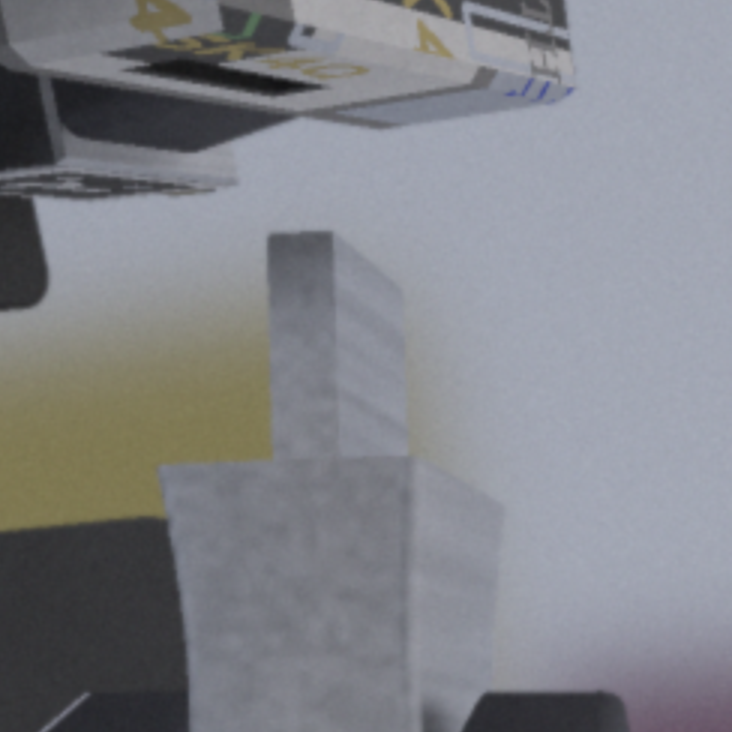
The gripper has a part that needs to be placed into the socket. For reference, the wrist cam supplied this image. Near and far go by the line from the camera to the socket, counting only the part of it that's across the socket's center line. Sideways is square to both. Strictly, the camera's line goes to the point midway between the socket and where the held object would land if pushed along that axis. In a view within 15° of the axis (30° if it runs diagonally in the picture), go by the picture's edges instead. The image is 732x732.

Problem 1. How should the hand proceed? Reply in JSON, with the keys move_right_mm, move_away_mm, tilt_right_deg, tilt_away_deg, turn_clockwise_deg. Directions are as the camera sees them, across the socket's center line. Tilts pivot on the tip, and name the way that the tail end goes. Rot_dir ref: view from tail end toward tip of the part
{"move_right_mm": -3.6, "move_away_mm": 2.4, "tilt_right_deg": 8, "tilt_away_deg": 14, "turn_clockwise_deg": -22}
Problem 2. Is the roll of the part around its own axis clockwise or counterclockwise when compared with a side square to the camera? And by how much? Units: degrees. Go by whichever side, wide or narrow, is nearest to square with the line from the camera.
counterclockwise, 23.3 deg
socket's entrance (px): (230, 79)
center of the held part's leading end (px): (338, 260)
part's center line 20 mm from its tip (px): (349, 618)
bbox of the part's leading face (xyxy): [270, 230, 399, 287]
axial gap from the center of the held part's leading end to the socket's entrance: 9.8 mm
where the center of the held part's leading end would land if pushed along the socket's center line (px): (303, 70)
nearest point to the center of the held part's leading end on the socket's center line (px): (267, 267)
